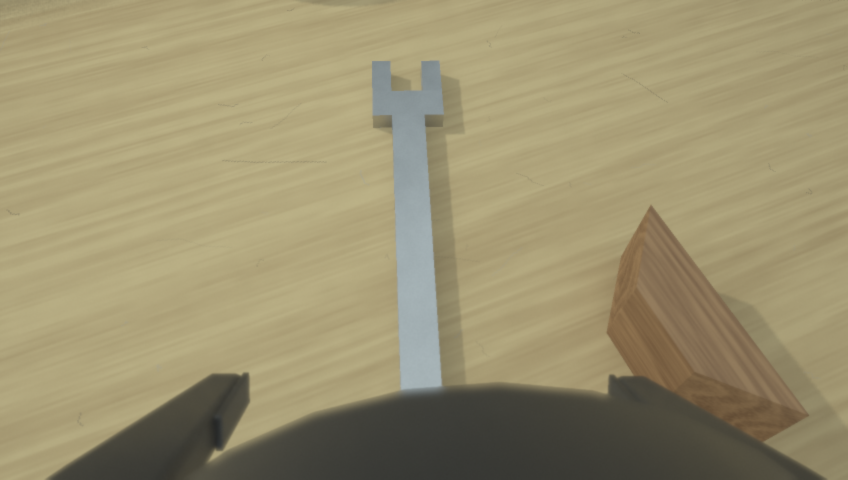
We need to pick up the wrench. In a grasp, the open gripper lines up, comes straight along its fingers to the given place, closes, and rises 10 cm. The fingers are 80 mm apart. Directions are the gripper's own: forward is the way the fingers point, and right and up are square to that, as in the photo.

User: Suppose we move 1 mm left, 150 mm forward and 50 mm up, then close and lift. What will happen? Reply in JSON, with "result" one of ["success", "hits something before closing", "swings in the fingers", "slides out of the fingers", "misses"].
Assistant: {"result": "misses"}

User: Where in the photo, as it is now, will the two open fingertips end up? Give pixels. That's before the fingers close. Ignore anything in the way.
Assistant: (320, 145) and (507, 149)

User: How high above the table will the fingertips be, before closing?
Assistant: 20 mm

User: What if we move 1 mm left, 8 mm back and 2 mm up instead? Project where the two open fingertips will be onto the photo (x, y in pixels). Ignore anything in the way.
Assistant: (235, 393) and (614, 395)

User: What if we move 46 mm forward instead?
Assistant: (284, 328) and (560, 330)

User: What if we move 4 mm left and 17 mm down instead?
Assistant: (232, 460) and (584, 461)
